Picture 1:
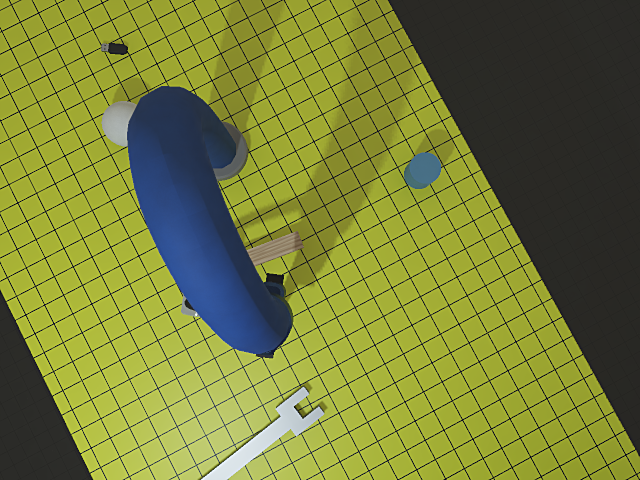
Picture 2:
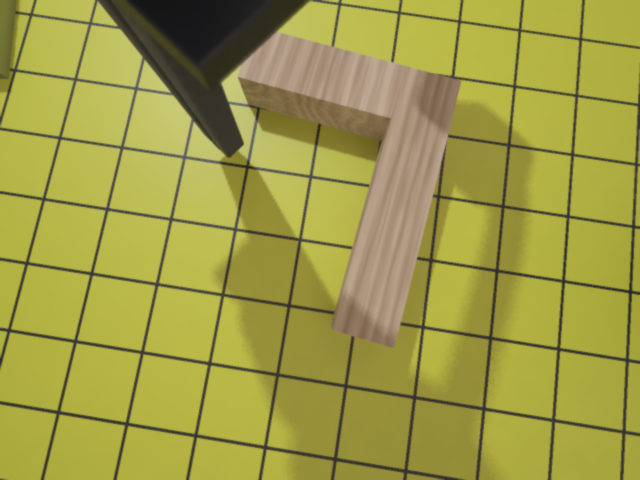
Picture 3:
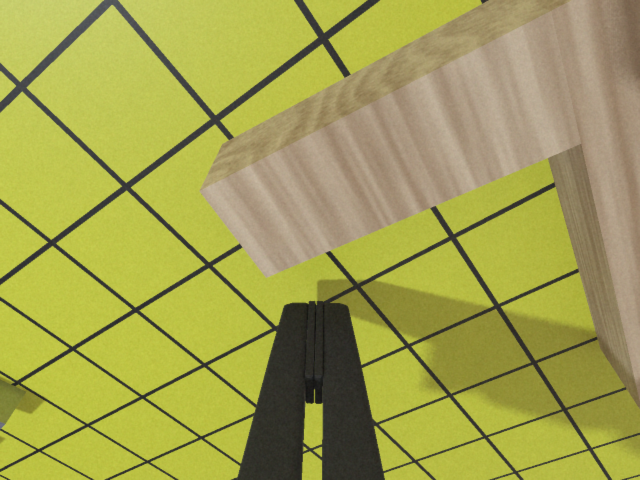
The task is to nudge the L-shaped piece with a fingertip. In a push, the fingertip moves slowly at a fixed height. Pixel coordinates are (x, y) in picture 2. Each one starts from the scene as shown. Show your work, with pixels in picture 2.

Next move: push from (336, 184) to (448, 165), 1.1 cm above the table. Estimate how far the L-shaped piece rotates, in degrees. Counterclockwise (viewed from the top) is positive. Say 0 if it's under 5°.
Center of mass: (366, 160)
Looking along the push, its line passes 0.9 cm right of the center of mass.
Pushing on the right turns it counterclockwise.
Answer: 33

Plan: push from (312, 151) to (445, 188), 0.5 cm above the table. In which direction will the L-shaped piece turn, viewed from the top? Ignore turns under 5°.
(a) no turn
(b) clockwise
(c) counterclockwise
Center of mass: (366, 160)
The line of the push goes through the center of mass.
That leaves almost no lever to turn it.
Answer: a

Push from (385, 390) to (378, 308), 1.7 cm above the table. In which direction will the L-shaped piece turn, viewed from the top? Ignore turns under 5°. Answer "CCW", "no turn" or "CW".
Center of mass: (366, 160)
The line of the push goes through the center of mass.
That leaves almost no lever to turn it.
Answer: no turn
